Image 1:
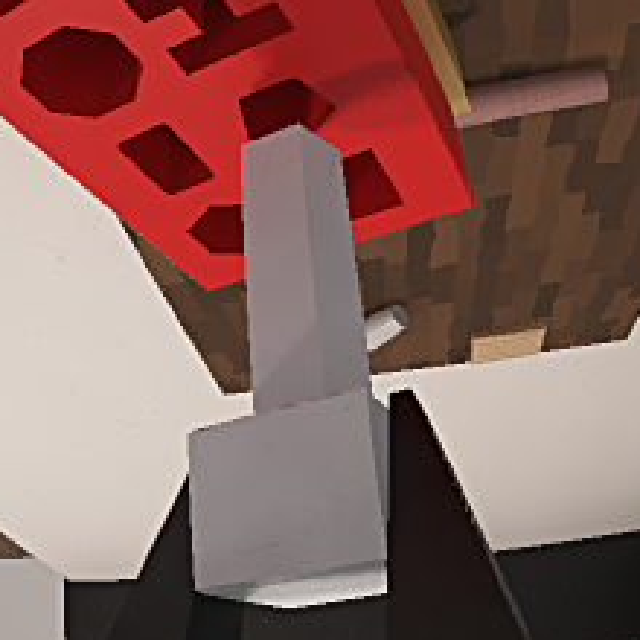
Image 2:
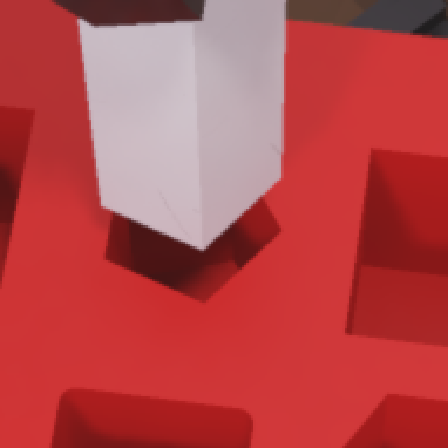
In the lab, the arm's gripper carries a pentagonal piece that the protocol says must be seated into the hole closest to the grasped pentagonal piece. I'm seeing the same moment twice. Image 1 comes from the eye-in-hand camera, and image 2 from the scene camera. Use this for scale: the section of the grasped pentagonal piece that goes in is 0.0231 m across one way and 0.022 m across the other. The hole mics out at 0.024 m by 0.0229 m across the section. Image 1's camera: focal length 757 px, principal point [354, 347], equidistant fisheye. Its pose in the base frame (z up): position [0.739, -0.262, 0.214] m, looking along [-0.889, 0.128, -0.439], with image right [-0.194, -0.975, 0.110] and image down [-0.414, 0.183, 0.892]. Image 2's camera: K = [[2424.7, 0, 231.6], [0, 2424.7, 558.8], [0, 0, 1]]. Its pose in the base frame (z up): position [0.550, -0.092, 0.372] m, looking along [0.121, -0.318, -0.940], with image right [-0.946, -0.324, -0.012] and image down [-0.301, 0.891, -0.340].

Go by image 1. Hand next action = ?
It's lined up and straight, so push it straight in.
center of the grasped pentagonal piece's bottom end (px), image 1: [288, 159]
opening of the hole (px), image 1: [284, 113]
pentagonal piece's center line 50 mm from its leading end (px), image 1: [305, 353]
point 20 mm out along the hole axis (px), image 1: [289, 176]
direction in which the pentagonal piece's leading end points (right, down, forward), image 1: [-0.11, -0.89, 0.44]
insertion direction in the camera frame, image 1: [-0.11, -0.89, 0.44]
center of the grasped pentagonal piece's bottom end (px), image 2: [186, 165]
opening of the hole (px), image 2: [188, 219]
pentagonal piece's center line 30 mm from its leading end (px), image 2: [180, 37]
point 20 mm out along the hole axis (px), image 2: [183, 143]
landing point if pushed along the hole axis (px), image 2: [190, 219]
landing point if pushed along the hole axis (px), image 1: [284, 114]

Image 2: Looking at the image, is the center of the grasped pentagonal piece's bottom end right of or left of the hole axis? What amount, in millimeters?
right, 0.2 mm
